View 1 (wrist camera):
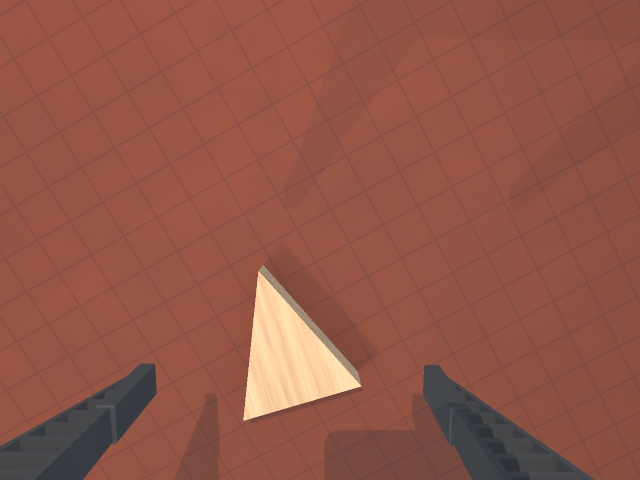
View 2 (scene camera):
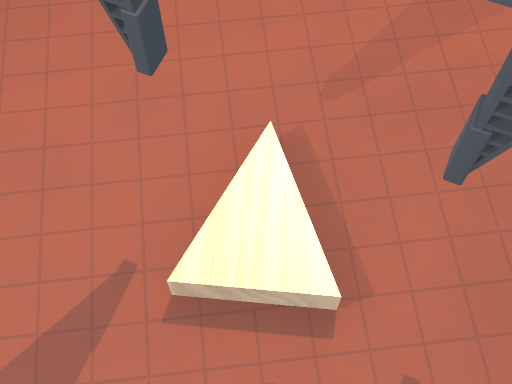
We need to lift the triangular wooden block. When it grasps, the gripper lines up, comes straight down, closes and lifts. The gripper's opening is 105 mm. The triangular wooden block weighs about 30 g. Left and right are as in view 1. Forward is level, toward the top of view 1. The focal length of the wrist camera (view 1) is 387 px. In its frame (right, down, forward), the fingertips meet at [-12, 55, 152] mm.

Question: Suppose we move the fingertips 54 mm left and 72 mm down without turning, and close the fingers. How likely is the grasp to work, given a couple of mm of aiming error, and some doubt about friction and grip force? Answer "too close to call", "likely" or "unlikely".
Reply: unlikely

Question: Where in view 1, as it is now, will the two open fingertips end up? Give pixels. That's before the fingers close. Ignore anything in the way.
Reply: [113, 320] and [295, 321]
